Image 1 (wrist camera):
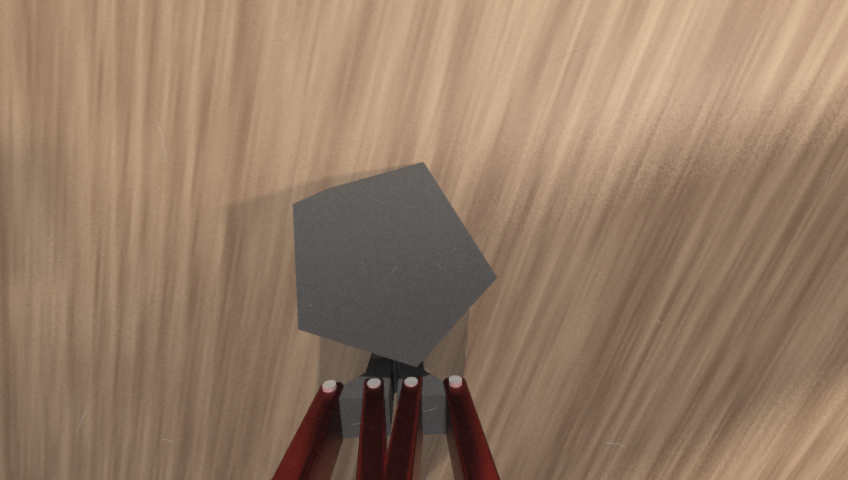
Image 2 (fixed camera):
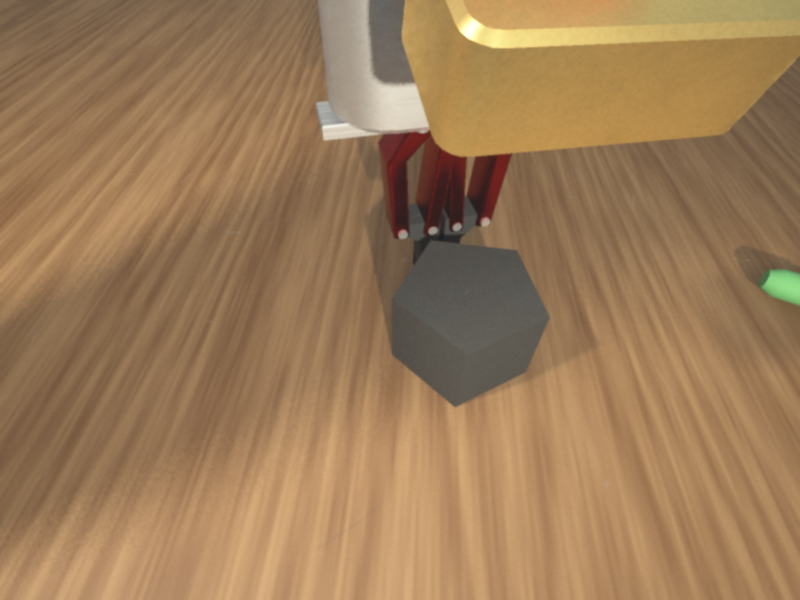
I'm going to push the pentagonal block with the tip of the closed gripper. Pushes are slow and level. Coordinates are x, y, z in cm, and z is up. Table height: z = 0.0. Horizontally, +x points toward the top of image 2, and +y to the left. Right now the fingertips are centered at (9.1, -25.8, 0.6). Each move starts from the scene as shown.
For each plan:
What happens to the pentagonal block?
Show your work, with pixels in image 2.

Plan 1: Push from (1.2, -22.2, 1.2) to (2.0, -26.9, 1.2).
Center of mass: (464, 319)
Path: (362, 387) to (465, 372)
Looking along the push, its line passes 2.3 cm right of the center of mass.
Pushing on the right turns it counterclockwise.
Answer: It slides, and turns counterclockwise by about 40° (seen from above).

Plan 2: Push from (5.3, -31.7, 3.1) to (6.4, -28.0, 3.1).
Center of mass: (464, 319)
Path: (563, 293) to (483, 276)
Looking along the push, its line passes 2.2 cm right of the center of mass.
Pushing on the right turns it counterclockwise.
Answer: It slides, and turns counterclockwise by about 25° (seen from above).
